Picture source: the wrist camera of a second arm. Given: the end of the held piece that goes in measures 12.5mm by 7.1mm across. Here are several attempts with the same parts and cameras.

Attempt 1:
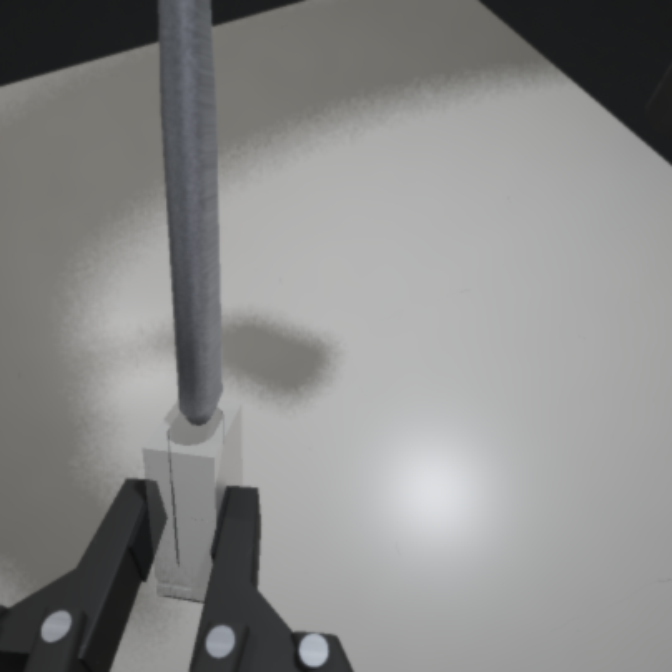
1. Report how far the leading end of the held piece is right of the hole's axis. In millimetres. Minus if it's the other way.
1
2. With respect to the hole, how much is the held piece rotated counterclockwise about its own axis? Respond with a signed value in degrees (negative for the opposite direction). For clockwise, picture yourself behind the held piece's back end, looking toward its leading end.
0
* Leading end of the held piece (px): (202, 415)
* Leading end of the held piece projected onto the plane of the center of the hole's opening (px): (202, 422)

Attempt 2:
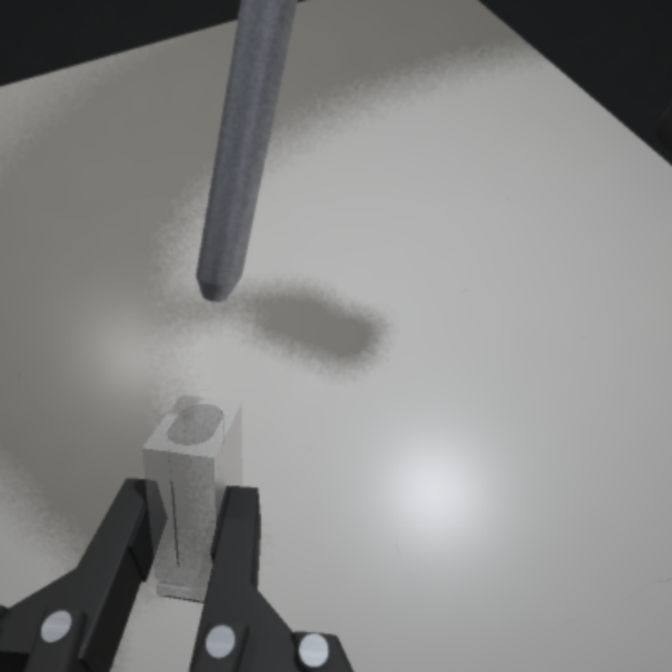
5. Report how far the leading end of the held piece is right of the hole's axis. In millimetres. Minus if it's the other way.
5
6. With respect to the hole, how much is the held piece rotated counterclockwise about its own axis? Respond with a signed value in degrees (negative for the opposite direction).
2
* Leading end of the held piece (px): (216, 295)
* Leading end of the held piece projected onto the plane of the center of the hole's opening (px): (219, 430)

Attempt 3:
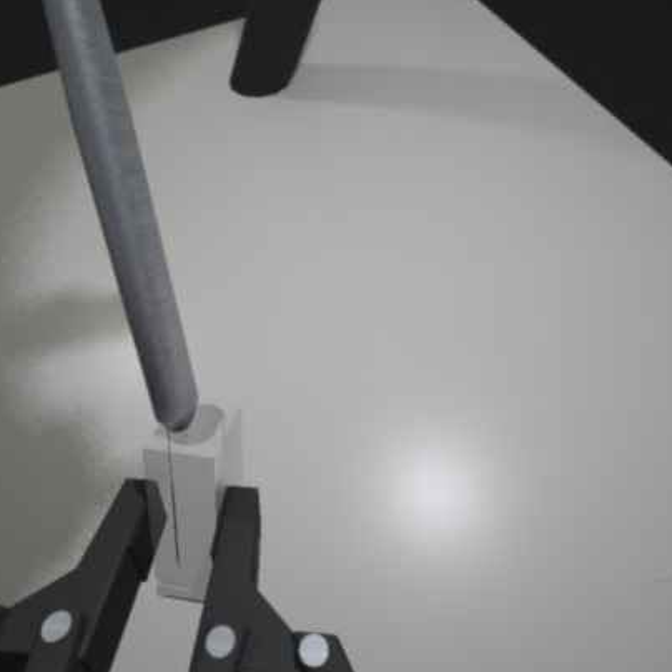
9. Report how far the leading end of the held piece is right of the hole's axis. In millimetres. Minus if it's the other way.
-3
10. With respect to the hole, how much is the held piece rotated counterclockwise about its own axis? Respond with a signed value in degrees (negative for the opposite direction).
2
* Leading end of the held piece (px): (181, 422)
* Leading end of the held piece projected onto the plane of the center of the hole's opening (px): (182, 424)

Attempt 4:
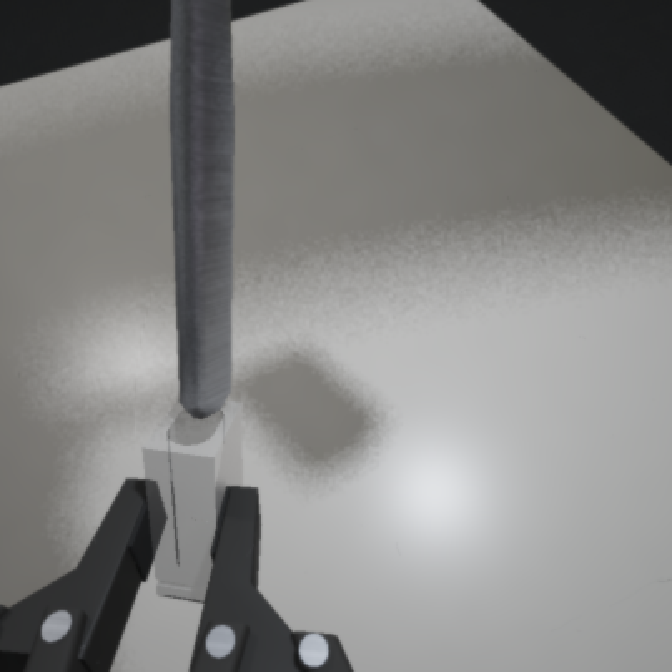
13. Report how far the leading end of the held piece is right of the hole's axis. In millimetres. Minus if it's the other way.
2
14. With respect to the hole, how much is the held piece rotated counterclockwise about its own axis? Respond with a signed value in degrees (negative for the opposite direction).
-27
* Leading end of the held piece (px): (206, 410)
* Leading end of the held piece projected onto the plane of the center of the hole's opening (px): (206, 415)

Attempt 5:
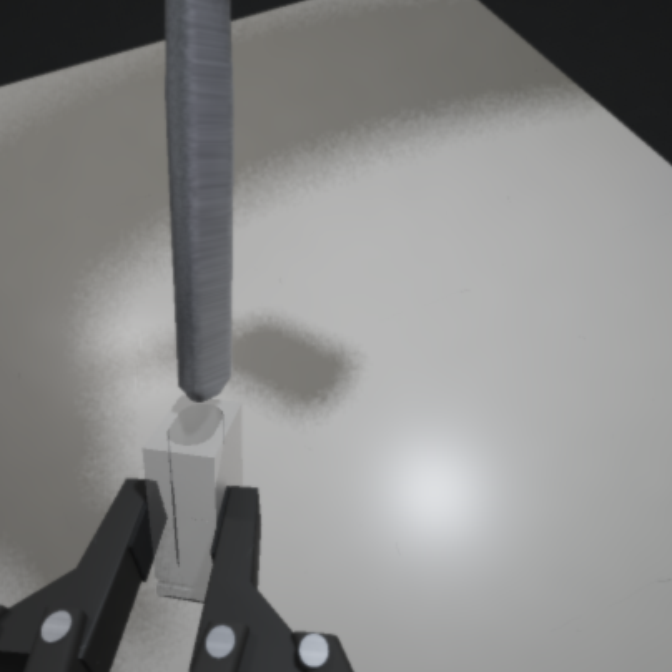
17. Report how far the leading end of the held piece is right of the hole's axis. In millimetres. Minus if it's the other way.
2
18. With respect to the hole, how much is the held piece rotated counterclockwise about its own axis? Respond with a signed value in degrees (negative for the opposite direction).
-34
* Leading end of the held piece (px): (205, 394)
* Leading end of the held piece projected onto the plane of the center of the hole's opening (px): (206, 408)

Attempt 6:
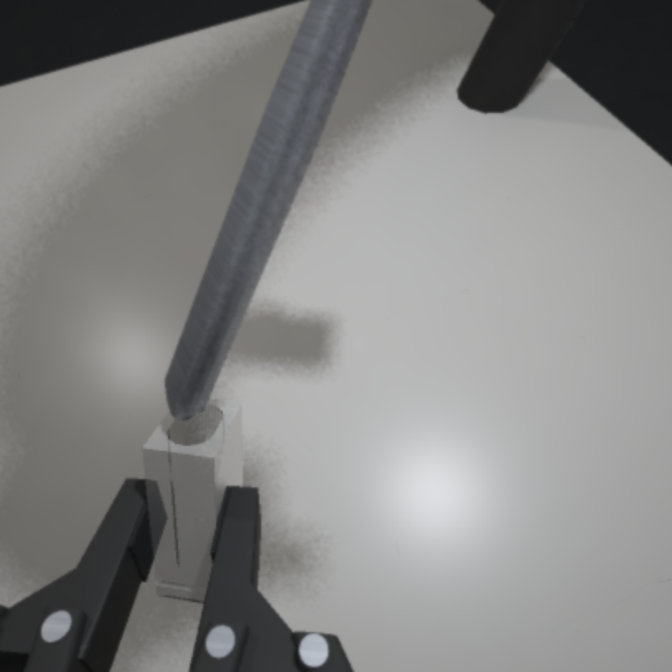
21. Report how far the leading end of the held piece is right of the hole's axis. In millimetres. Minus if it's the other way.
-3
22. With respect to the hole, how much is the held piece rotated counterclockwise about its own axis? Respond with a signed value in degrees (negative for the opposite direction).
38
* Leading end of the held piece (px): (178, 407)
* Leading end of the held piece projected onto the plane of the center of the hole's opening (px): (180, 428)

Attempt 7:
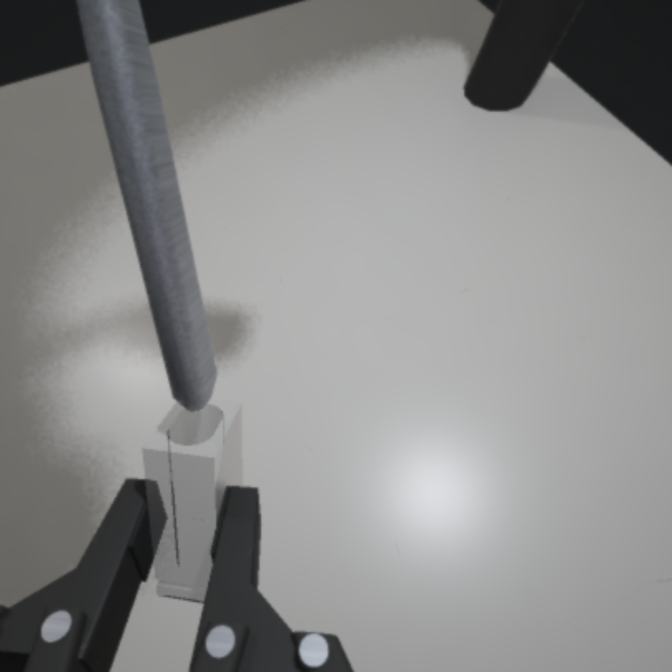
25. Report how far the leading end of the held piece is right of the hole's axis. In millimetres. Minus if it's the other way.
1
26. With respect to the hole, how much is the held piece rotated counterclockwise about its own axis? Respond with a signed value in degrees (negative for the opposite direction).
0
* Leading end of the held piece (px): (199, 400)
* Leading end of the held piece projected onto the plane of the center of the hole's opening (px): (200, 430)
